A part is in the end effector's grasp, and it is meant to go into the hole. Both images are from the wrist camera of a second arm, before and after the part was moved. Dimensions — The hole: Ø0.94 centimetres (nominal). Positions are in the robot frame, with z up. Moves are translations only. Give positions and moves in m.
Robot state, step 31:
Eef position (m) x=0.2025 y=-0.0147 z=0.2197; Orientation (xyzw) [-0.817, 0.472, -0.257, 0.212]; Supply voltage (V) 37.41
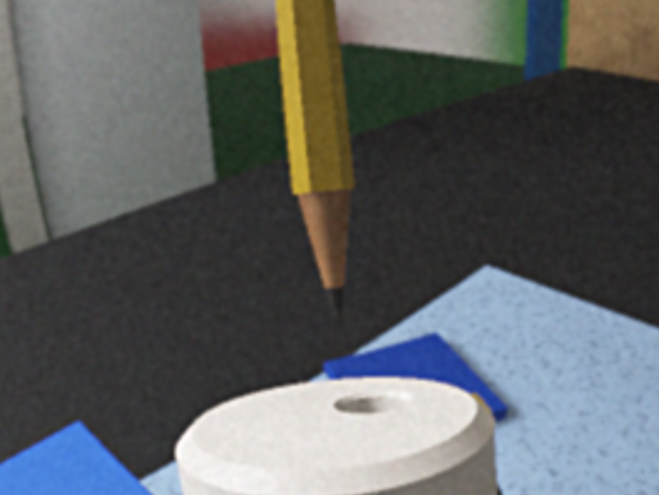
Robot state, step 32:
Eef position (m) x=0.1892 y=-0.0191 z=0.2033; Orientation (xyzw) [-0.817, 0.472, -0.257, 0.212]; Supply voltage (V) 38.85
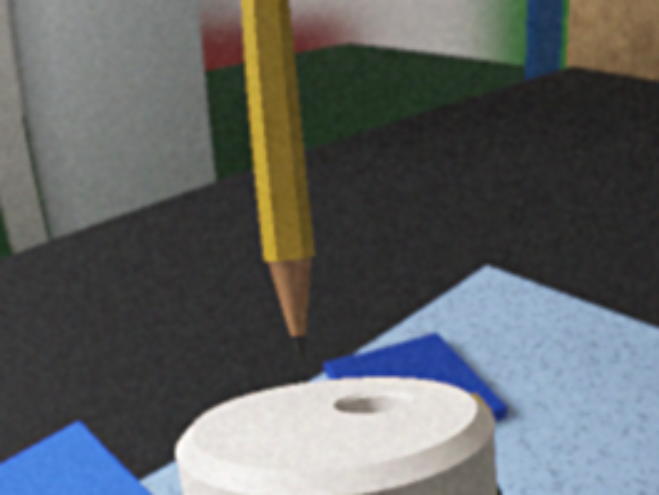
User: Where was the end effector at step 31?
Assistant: x=0.2025 y=-0.0147 z=0.2197
